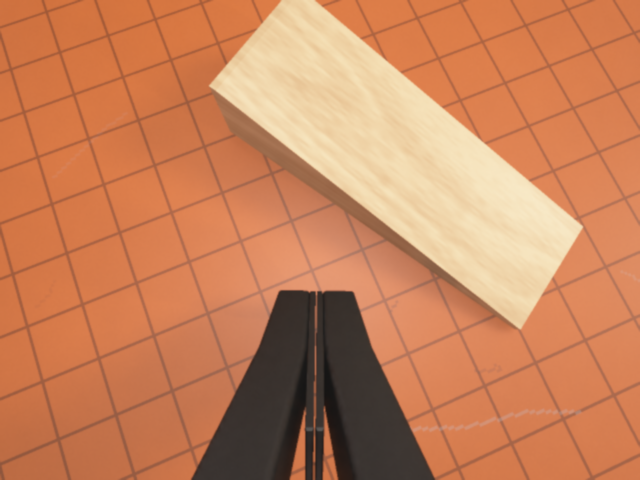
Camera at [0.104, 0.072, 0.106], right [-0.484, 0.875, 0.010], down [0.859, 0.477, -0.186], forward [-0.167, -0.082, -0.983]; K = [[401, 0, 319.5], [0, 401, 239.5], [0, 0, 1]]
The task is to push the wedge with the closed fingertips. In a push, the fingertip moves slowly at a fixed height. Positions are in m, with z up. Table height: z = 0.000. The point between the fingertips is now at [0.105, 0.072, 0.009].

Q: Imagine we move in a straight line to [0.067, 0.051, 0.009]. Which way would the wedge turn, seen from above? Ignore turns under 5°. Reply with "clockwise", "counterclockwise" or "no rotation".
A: clockwise

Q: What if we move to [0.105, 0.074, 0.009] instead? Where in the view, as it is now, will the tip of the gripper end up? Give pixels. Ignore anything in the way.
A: [324, 320]

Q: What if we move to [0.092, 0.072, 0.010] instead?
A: [341, 270]
